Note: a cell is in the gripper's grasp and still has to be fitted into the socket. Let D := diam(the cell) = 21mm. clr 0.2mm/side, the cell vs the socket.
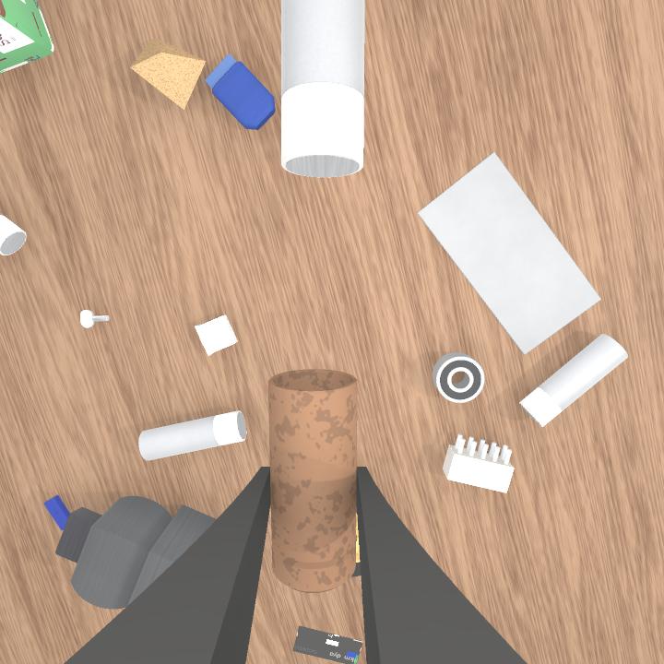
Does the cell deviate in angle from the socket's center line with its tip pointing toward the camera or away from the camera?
Toward

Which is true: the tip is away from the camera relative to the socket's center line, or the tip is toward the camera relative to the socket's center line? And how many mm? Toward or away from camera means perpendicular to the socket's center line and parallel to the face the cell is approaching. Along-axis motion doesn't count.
Away, 2 mm

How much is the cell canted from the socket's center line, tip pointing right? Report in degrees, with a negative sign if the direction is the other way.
0
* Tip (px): (322, 167)
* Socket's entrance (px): (312, 379)
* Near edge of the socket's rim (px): (312, 390)
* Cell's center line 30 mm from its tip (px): (323, 46)
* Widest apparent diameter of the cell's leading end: 82 px
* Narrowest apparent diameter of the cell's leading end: 24 px
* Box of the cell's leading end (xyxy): [281, 154, 363, 178]
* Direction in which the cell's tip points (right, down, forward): [-0.01, 1.00, 0.05]
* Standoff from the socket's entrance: 55 mm
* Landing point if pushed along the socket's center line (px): (323, 377)
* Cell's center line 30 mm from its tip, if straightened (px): (322, 40)
